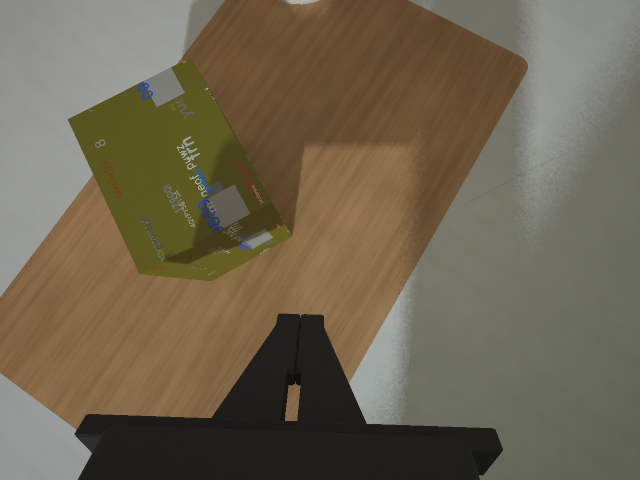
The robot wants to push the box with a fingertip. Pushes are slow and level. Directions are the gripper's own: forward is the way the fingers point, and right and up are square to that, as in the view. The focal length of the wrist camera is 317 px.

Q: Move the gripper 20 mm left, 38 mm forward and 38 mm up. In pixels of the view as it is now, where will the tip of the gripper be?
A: [259, 192]

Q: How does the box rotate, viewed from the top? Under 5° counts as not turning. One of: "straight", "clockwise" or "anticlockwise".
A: anticlockwise
